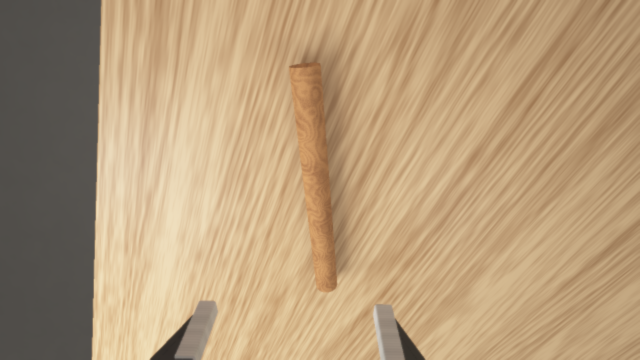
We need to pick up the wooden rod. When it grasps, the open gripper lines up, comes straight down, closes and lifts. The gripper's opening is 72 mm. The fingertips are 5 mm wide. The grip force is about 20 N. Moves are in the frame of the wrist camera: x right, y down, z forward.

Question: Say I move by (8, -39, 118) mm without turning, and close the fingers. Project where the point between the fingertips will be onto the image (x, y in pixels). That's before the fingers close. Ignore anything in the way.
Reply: (316, 202)

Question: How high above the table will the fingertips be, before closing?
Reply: 11 mm

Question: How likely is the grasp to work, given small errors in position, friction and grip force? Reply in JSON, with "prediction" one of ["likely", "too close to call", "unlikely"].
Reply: {"prediction": "likely"}
